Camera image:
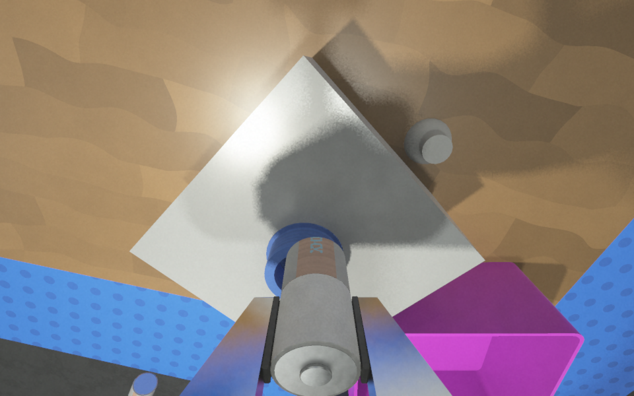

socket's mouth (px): (302, 277)
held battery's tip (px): (315, 261)
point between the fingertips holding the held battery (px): (315, 302)
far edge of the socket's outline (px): (301, 298)
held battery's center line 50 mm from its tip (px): (315, 372)
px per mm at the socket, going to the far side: 1.6
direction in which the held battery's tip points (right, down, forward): [0.00, -0.45, 0.89]
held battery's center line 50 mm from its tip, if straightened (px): (310, 371)
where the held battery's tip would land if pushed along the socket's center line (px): (316, 250)
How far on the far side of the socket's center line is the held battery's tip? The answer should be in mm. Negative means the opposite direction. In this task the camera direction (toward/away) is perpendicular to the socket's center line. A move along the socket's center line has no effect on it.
-16
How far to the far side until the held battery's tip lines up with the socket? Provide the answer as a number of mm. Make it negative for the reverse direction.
16
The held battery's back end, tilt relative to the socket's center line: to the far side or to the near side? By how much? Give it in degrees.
0 degrees
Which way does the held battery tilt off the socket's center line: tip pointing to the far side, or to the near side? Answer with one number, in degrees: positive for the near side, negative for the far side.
0
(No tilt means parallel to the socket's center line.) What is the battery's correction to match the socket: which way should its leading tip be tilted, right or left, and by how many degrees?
Right, 2 degrees
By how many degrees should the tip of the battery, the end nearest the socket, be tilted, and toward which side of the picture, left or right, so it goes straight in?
2° to the right
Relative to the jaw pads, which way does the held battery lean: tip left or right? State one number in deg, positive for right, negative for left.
0
